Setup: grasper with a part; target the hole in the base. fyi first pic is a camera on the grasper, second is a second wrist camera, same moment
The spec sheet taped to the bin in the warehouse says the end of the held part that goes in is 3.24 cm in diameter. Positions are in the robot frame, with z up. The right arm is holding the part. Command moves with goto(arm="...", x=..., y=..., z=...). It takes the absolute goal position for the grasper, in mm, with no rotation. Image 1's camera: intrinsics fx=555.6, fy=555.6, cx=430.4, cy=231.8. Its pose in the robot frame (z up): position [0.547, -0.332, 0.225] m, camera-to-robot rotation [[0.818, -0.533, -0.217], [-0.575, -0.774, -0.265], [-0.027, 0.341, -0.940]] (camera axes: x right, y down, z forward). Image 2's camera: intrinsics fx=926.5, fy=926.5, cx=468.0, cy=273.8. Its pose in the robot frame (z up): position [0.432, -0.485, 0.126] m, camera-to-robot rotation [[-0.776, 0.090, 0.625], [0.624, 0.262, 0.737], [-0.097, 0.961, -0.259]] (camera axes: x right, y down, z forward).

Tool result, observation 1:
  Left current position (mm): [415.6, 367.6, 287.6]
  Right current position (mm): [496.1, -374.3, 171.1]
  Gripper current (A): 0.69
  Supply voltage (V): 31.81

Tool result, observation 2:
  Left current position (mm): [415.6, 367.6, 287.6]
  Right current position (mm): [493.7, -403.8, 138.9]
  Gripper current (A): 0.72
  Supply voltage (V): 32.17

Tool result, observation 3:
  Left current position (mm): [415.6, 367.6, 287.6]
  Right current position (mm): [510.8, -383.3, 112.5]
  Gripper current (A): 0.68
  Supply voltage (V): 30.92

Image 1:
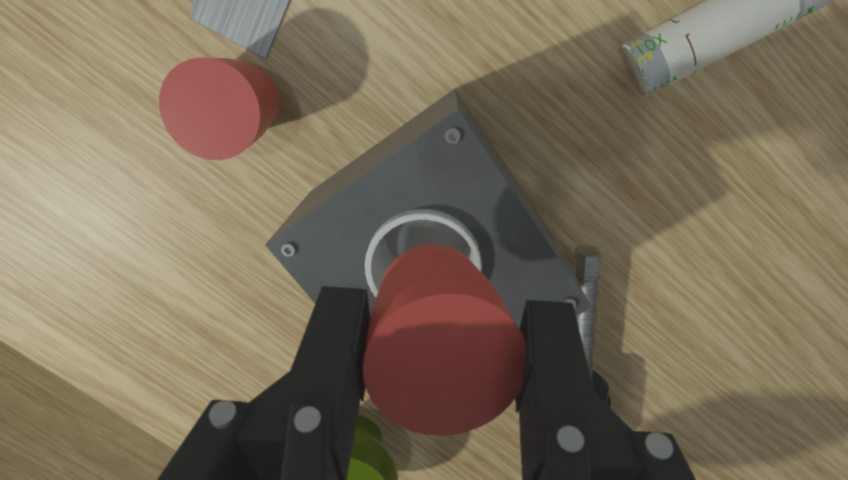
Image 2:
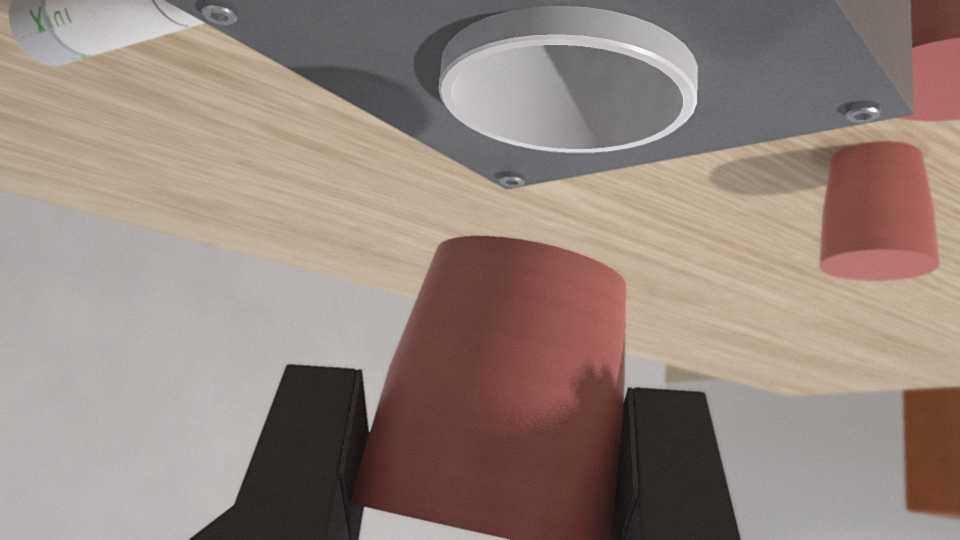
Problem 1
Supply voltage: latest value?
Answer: 30.92 V
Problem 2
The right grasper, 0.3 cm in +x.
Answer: goto(arm="right", x=513.8, y=-383.3, z=112.5)
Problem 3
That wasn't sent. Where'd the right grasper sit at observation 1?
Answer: [496.1, -374.3, 171.1]
